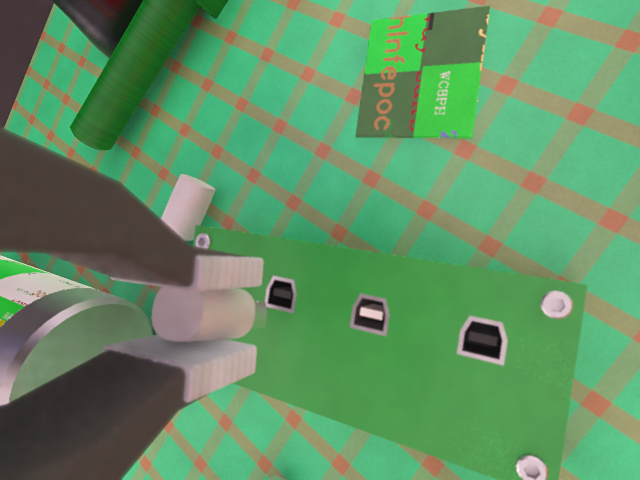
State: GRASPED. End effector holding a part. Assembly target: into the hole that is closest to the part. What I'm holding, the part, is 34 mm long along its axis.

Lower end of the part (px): [255, 313]
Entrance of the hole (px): [281, 293]
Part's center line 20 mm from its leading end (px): [215, 312]
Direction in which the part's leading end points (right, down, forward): [0.34, 0.19, 0.92]
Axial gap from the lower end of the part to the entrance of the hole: 8 mm
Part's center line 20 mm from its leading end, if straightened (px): [209, 322]
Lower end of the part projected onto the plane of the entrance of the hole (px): [269, 310]
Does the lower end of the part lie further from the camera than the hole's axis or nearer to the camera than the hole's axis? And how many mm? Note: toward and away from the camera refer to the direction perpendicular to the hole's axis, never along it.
Further, 5 mm
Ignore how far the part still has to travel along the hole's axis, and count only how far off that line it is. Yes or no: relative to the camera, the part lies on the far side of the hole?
Yes
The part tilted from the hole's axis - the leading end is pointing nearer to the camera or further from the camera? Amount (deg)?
Further, 6 deg
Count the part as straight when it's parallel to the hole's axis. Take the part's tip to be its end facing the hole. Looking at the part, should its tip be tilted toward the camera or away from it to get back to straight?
toward
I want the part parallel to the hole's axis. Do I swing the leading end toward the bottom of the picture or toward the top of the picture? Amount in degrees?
Up, 7 deg
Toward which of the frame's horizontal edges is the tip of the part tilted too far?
Toward the bottom edge
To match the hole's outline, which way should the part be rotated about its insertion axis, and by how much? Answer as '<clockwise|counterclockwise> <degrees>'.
clockwise 5
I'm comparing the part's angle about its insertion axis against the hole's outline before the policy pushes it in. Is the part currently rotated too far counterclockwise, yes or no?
Yes.
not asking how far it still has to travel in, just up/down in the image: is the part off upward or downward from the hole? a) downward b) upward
a
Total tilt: 9 deg
